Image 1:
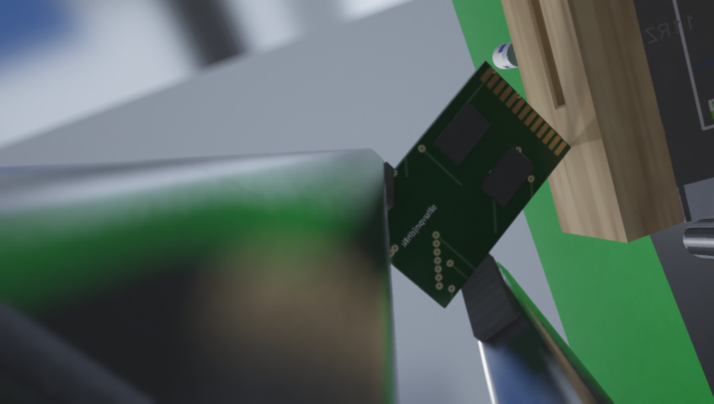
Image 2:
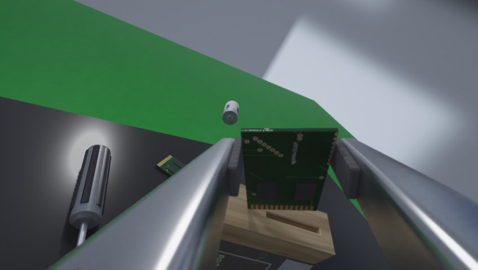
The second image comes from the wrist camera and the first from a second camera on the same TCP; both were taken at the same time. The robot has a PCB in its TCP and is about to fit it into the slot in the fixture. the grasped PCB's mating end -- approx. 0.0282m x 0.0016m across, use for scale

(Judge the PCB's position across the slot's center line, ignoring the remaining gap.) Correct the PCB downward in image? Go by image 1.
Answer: No

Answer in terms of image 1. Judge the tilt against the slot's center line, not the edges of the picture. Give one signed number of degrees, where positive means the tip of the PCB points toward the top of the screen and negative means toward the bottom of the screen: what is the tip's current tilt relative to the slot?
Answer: 32.4
